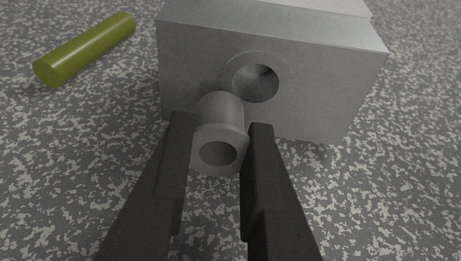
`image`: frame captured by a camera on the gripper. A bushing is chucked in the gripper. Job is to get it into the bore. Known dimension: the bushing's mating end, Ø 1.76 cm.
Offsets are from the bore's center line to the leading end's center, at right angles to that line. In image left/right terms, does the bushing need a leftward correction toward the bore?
No
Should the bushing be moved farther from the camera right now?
No
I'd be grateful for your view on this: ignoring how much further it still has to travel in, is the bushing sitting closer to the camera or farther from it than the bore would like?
farther
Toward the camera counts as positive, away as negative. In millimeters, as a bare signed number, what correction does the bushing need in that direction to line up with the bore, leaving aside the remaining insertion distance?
5.4
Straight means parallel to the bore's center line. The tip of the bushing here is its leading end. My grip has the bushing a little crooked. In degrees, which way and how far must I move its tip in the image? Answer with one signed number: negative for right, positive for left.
-4°
